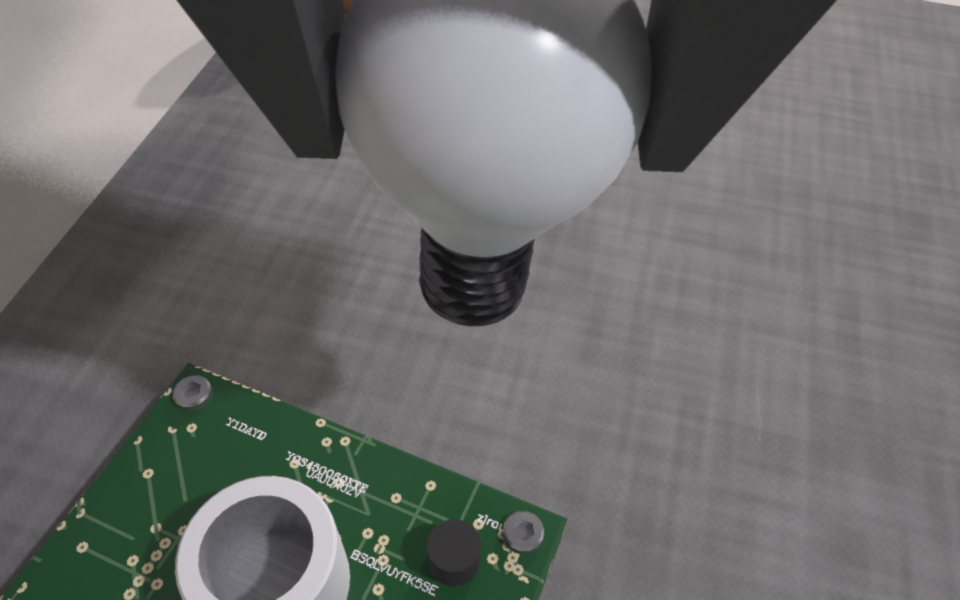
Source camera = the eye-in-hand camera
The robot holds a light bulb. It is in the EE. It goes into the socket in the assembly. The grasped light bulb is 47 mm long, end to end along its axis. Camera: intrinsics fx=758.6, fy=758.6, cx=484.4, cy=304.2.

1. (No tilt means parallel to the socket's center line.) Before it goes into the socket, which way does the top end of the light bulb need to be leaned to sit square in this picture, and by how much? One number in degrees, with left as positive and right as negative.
2.9°
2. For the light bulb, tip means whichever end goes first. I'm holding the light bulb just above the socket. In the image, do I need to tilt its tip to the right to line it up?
Yes
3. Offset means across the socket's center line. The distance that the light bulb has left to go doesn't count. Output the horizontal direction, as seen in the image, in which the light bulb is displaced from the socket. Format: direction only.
right
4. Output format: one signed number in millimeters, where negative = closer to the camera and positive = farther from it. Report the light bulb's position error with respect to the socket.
18.2
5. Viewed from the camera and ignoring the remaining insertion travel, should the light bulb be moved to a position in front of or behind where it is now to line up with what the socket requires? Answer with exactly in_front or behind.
in_front
